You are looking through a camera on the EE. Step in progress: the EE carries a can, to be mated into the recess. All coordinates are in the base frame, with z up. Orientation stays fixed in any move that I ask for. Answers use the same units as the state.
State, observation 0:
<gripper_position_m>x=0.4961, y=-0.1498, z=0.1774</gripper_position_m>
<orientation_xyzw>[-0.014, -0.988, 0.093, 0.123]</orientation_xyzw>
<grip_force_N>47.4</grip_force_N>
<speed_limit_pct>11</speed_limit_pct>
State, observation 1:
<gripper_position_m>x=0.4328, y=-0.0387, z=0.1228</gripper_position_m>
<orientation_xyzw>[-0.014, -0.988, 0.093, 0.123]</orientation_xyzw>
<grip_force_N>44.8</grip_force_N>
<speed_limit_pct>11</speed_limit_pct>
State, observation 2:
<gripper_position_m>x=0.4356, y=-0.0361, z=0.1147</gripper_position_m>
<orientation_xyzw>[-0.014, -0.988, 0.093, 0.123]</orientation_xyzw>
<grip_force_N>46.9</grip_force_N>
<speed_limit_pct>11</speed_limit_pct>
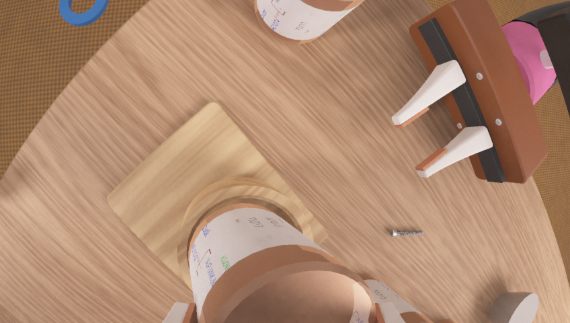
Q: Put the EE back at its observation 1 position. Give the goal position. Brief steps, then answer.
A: Now at x=0.4356, y=-0.0361, z=0.1147
Move by x=-0.0028, y=-0.0026, z=0.0081
x: 0.4356 - 0.0028 = 0.4328
y: -0.0361 - 0.0026 = -0.0387
z: 0.1147 + 0.0081 = 0.1228
Answer: x=0.4328, y=-0.0387, z=0.1228
